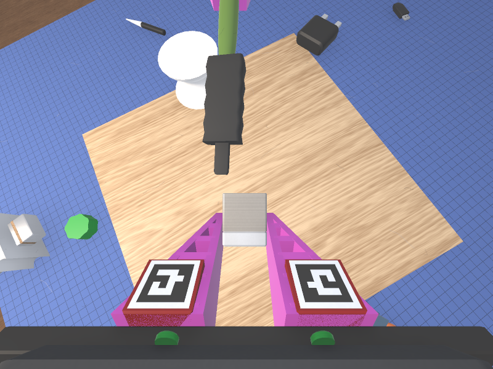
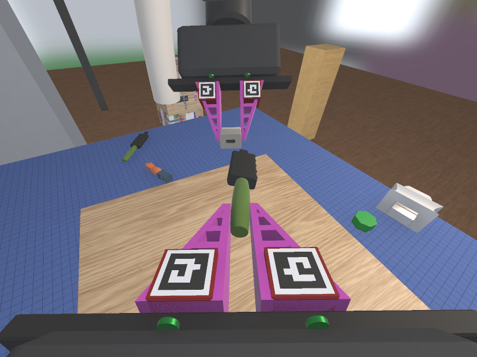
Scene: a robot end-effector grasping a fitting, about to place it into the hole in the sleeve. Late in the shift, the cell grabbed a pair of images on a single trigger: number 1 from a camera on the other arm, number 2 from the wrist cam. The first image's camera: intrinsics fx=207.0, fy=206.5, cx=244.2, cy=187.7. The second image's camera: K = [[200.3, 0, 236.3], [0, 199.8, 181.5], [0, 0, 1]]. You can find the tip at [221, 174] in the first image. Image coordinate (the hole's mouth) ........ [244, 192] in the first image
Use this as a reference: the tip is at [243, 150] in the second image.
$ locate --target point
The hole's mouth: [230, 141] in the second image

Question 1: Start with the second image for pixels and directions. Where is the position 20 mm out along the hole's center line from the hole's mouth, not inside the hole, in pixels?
[229, 148]
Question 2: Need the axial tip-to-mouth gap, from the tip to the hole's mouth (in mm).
9 mm
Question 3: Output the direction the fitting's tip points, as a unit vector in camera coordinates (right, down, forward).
[0.05, -0.48, 0.87]
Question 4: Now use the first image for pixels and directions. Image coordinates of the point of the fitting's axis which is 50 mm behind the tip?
[225, 77]
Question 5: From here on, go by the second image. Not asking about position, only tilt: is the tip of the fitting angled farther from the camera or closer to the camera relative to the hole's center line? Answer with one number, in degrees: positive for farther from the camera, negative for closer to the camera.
+0.8
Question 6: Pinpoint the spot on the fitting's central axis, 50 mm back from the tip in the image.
[242, 175]
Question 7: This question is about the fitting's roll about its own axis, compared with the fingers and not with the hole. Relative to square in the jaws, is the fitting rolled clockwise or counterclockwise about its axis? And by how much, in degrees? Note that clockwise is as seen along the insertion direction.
Unclear from this view: probably between 29.0° clockwise and 0.0°. A closer look or another angle would help.
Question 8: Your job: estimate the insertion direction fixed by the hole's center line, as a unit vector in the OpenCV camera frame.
[0.00, -0.50, 0.87]
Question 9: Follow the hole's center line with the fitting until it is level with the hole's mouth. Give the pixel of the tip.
[243, 147]
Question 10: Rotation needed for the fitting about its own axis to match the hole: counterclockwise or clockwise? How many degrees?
Can't tell exactly from this view: somewhere between 3.0° clockwise and 26.0° counterclockwise. I'd look again from closer, or from another side.
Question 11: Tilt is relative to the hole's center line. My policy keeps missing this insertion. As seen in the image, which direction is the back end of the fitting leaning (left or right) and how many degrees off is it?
Left, 2.6 degrees
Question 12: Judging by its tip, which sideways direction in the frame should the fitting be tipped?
Left
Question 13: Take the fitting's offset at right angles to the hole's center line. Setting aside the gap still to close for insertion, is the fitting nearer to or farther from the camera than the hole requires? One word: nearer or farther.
farther
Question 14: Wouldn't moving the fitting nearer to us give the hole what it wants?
Yes
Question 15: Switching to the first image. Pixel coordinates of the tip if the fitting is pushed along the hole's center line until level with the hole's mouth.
[221, 193]
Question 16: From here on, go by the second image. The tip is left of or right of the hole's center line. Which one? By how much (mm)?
Right, 12 mm
